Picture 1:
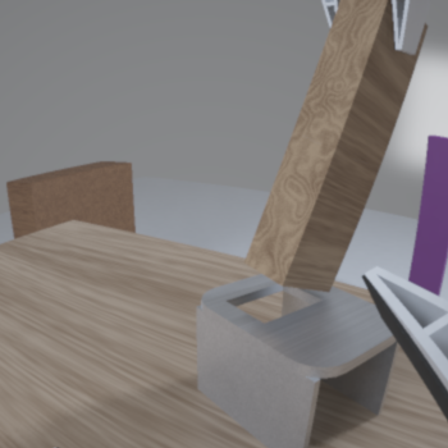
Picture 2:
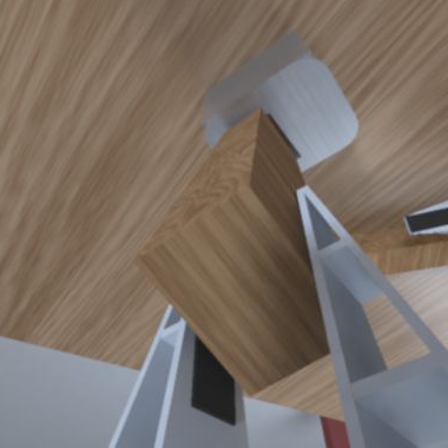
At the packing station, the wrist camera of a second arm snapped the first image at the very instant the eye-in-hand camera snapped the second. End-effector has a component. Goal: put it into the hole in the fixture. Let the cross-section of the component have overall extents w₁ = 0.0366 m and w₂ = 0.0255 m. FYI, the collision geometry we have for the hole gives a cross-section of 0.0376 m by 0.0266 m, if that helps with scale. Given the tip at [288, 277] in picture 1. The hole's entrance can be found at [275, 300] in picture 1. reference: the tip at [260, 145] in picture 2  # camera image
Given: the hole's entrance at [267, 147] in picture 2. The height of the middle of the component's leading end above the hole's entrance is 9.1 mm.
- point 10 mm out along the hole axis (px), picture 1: [276, 280]
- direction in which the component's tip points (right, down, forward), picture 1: [-0.33, 0.89, 0.32]
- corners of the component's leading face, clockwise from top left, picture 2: [224, 132], [260, 107], [296, 159], [260, 182]
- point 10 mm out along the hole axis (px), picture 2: [269, 155]
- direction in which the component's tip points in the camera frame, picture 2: [0.02, -0.25, 0.97]
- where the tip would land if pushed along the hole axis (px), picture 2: [259, 138]
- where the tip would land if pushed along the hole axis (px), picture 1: [286, 295]
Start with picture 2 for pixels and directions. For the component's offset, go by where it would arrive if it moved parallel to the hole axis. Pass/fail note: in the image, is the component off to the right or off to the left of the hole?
Off to the left
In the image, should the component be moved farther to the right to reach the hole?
Yes
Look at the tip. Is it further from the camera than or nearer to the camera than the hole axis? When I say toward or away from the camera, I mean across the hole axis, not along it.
nearer
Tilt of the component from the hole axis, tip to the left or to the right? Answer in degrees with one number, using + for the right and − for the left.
+3
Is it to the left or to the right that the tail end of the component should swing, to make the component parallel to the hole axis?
right
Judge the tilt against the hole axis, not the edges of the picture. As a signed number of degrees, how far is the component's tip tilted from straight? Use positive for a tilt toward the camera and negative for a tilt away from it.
-20°
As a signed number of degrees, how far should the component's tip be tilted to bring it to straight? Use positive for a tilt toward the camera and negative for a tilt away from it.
+20°
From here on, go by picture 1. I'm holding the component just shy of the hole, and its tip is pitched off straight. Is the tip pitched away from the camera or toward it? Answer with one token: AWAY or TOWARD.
TOWARD
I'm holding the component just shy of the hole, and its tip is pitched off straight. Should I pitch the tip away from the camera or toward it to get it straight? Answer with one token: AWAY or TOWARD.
AWAY
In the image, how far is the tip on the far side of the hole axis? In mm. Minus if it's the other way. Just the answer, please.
+6.6
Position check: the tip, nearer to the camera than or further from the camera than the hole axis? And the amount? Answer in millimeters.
further, 6.6 mm
